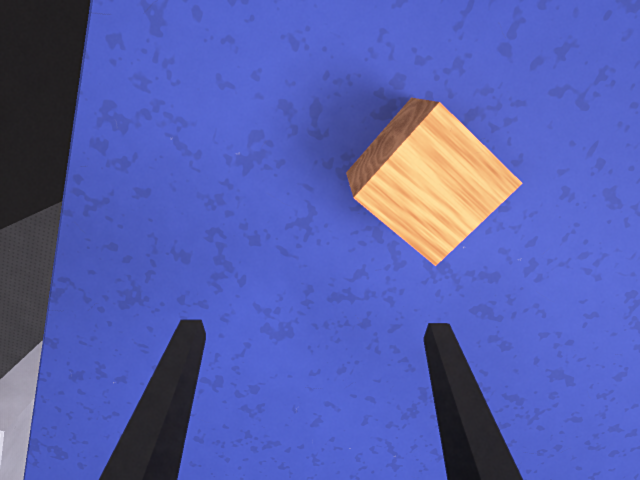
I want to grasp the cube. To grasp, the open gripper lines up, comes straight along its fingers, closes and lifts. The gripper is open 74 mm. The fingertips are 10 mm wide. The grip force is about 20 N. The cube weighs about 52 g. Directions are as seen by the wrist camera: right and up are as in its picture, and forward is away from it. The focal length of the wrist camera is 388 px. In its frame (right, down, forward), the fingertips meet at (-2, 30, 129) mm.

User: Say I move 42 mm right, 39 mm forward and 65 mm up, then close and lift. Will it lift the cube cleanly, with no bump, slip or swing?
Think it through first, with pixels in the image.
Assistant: Open fingertips: (328, 156) and (498, 159)
Their height above the table: 16 mm
Way in: clear.
The fingers overlap it by 32 mm from their tips.
Width at the pads: 62 mm
Once gripped, the pads press on it head-on.
Weight: about 52 g
Center of mass: (422, 177)
The pads can hold that.
Answer: Yes.

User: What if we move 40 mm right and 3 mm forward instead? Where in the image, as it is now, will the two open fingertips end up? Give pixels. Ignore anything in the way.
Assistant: (323, 324) and (539, 327)
